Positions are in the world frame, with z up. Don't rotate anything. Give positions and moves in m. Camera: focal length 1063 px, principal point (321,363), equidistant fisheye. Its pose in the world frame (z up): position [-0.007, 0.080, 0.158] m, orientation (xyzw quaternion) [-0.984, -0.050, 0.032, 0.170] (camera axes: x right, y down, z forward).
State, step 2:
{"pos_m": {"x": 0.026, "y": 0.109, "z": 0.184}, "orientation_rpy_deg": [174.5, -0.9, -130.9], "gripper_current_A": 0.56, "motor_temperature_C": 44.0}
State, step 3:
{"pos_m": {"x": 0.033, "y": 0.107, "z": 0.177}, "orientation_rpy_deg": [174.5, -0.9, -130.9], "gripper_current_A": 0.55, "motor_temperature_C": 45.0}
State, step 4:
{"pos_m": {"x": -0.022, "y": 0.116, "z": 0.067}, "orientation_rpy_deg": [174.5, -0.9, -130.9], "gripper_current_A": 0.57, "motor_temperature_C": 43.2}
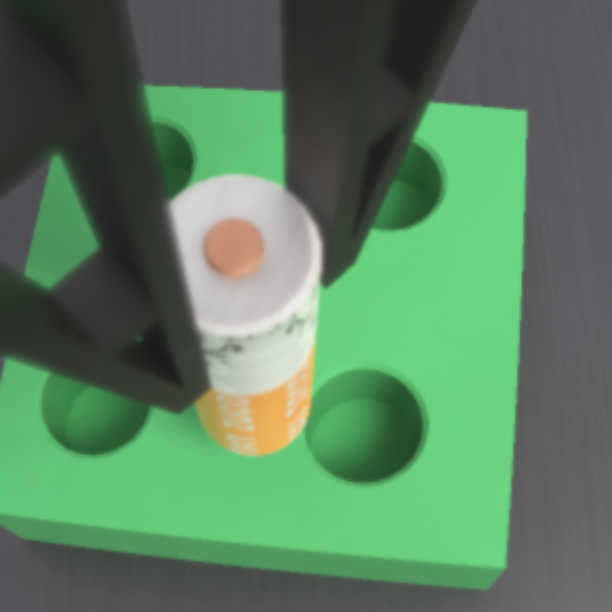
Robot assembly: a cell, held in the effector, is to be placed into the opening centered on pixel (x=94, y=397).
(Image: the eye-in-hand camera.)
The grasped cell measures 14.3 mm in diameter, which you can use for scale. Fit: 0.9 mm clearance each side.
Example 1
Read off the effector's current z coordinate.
0.067 m
